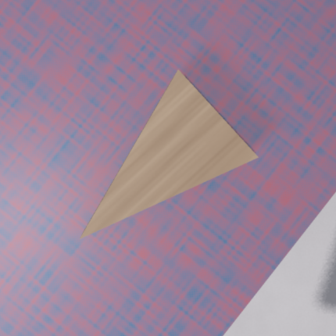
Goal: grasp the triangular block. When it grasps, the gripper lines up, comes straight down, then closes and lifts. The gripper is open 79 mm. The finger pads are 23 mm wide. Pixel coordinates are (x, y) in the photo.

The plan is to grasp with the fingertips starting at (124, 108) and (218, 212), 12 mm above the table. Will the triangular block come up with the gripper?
Yes.
